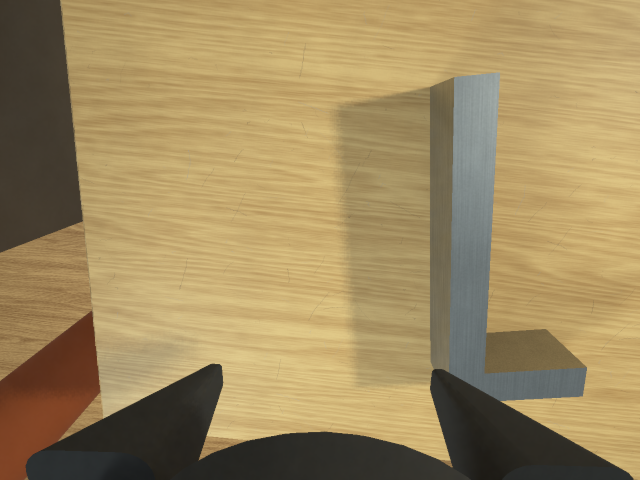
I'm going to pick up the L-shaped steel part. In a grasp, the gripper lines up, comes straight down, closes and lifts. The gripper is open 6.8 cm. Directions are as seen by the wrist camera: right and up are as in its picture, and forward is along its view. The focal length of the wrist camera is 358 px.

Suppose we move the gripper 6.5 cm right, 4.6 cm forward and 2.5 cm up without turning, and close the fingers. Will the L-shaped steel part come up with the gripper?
Yes

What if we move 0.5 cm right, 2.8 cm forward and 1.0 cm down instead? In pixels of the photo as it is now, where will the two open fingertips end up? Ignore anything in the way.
[254, 374] and [422, 378]

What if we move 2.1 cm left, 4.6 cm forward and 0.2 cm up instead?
[204, 331] and [353, 334]

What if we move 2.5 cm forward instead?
[239, 351] and [411, 355]

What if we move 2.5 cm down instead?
[222, 449] and [430, 455]

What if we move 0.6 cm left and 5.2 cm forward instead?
[239, 333] and [383, 336]

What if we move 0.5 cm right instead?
[239, 374] and [447, 379]

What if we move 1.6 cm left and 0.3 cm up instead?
[175, 366] and [382, 371]

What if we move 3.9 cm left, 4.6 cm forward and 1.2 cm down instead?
[164, 362] and [313, 365]
